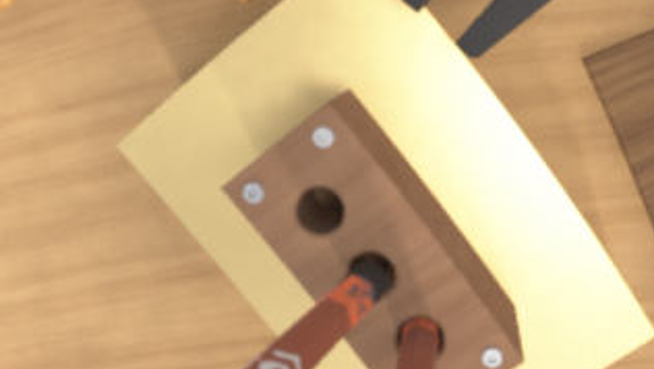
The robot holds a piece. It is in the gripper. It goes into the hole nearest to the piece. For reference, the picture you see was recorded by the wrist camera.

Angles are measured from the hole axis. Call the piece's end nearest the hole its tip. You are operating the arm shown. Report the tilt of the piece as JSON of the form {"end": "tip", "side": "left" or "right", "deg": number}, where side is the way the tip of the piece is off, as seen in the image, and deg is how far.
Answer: {"end": "tip", "side": "right", "deg": 9}

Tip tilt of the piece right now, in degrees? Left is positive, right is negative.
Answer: -9°
